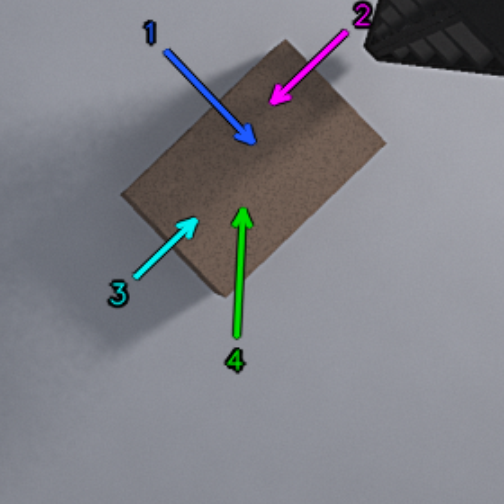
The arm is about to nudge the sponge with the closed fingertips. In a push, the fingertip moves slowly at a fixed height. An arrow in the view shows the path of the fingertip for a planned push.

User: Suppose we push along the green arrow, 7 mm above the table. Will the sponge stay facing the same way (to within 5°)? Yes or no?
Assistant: No
